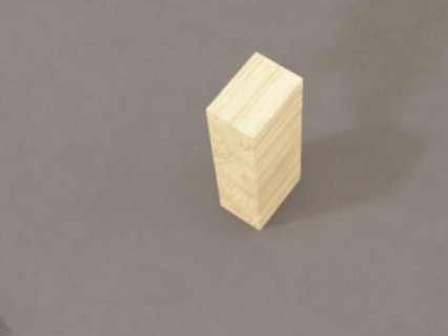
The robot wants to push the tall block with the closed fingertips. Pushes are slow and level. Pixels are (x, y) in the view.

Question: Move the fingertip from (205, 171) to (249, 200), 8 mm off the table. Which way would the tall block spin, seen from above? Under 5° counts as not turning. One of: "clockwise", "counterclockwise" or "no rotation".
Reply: counterclockwise
